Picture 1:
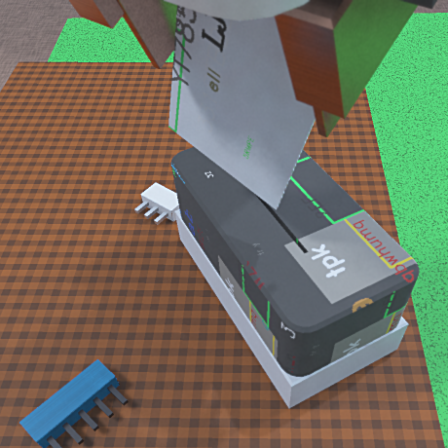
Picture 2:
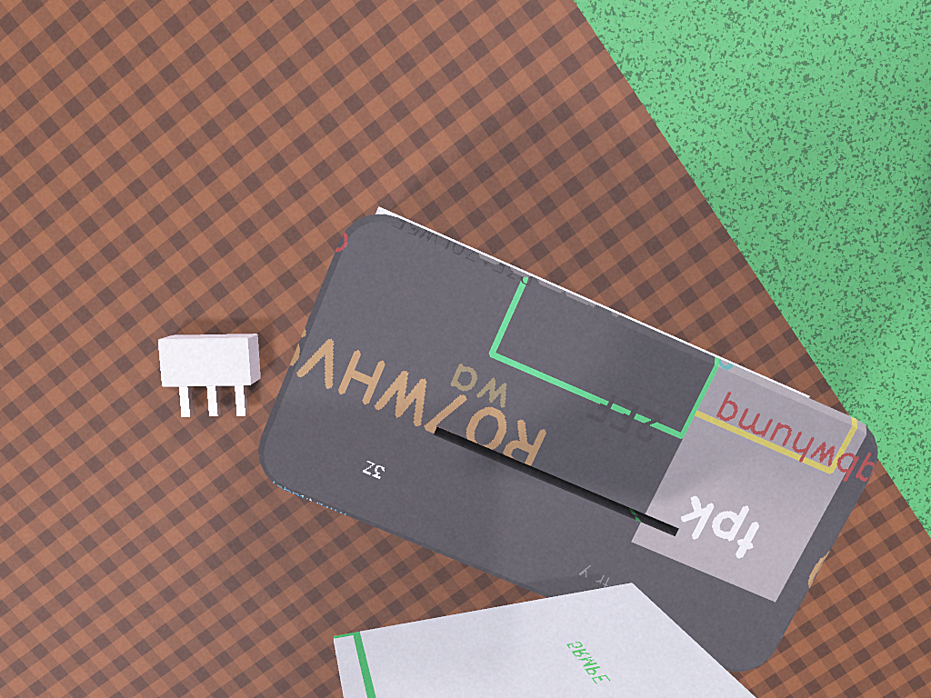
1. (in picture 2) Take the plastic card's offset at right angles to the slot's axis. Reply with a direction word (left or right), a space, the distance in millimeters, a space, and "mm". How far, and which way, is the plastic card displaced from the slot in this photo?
left 16.8 mm
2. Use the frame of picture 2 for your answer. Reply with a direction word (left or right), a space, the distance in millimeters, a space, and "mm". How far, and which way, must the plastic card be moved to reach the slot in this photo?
right 16.8 mm
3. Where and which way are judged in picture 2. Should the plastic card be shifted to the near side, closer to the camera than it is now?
Yes
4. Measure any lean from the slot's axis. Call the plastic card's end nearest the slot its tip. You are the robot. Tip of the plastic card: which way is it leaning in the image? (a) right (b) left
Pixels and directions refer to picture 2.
b
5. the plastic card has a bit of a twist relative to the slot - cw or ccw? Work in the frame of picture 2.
ccw
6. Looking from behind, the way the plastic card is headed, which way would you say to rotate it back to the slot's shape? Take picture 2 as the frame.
Clockwise.
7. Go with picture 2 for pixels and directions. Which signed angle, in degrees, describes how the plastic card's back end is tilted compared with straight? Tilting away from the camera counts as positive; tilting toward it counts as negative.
+4.0°
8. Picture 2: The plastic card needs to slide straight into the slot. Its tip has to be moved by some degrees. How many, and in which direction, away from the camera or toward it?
4.0 degrees, away from the camera.
